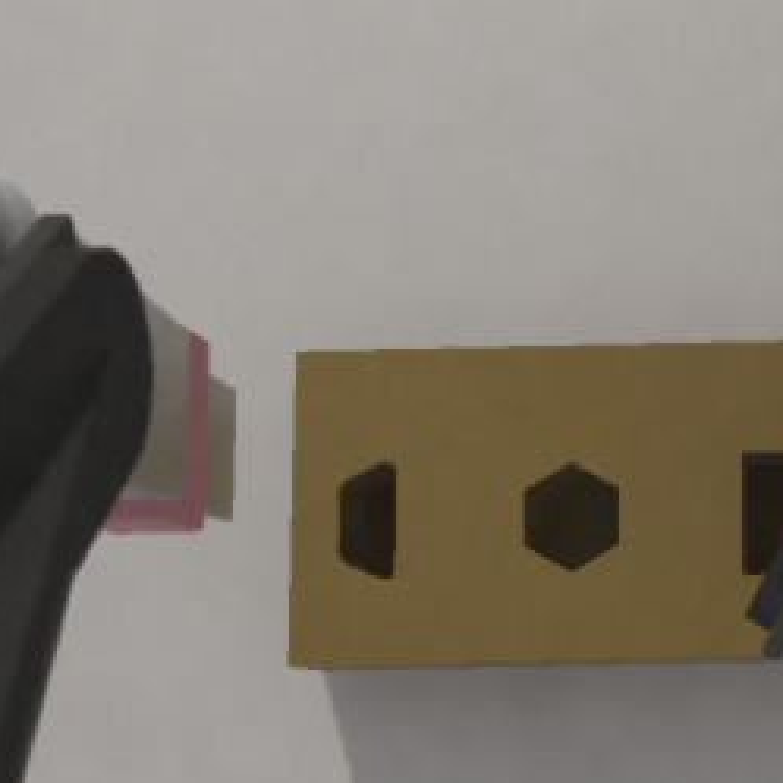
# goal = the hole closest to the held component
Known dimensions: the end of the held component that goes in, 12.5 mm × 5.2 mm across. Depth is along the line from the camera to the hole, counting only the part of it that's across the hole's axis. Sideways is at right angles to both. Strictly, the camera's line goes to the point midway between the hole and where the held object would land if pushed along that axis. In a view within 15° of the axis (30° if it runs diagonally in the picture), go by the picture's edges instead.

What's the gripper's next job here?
It's lined up and straight, so guide it straight in.
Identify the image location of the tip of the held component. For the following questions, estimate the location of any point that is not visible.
(207, 455)
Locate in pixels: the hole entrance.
(366, 521)
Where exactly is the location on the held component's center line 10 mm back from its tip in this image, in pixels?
(169, 439)
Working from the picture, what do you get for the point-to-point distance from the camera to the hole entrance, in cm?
25.1 cm
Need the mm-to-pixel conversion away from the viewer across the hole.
8.3
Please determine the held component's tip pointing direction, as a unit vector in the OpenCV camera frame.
[0.01, 0.16, 0.99]
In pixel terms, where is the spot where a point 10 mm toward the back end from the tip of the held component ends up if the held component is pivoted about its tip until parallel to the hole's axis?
(169, 439)
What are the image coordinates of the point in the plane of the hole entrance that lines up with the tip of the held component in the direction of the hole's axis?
(366, 521)
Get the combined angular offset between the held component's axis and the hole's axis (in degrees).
0°
